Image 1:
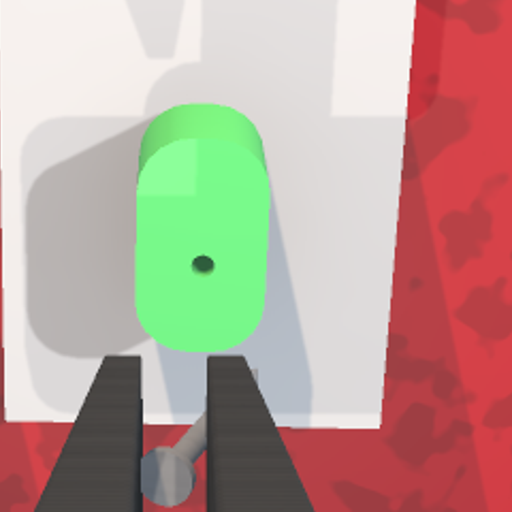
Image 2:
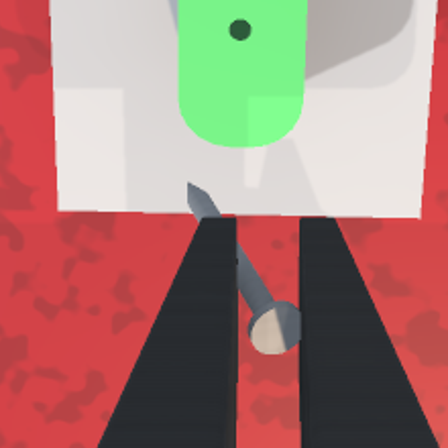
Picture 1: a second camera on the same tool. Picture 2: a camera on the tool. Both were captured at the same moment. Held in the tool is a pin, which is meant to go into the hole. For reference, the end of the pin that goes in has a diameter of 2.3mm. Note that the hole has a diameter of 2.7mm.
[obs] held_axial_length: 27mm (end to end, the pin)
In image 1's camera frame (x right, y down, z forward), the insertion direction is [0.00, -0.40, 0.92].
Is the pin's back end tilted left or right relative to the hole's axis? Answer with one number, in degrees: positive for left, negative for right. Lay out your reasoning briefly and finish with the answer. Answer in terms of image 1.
Tip at [256, 369]
20 mm back along its center line: [190, 447]
If it were straight, that would be at [267, 466]
The difference has a component of 75.4 px left
At about 11.56 px/mm, that's 75.4 / 11.56 = 6.5 mm
Its back end leans asin(6.5 / 20) = 19° that way, so its tip points right
Answer: 19

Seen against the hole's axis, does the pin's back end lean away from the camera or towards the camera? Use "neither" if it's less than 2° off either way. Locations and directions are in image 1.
towards

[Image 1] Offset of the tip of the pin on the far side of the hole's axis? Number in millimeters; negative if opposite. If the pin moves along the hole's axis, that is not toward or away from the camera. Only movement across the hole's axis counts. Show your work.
Image 1: tip at [256, 369], hole at [202, 266]
Image 2: tip at [188, 183], hole at [240, 29]
Let g be the gap along the axis, d the offset away from image 1's camera, and s the offset to the right in image 1
s ≈ 4.9 mm
In image 1 it looks 10.3 mm out along the axis: 0.36 g + 0.93 d - 0.03 s = 10.3
In image 2 it looks 15.6 mm out along the axis: 0.36 g - 0.92 d + 0.12 s = 15.6
Solving: g = 35.4 mm, d = -2.5 mm
Answer: -2.5

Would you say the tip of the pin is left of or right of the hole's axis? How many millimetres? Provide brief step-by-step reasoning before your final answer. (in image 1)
Tip at [256, 369], hole at [202, 266]
Gap along the axis ≈ 35.3 mm
Pushed straight in, it lands at [242, 243]
Its miss has a component of 41.6 px right
Scale that way ≈ 8.52 px/mm
Offset = 41.6 / 8.52 = 4.9 mm
Answer: right, 4.9 mm
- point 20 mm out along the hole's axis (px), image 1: [205, 333]
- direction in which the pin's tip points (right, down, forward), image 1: [0.33, -0.32, 0.89]
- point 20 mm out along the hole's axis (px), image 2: [237, 96]
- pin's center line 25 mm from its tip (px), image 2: [271, 319]
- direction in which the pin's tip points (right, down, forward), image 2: [-0.33, -0.49, 0.81]
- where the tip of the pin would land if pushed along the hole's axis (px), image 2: [201, 52]
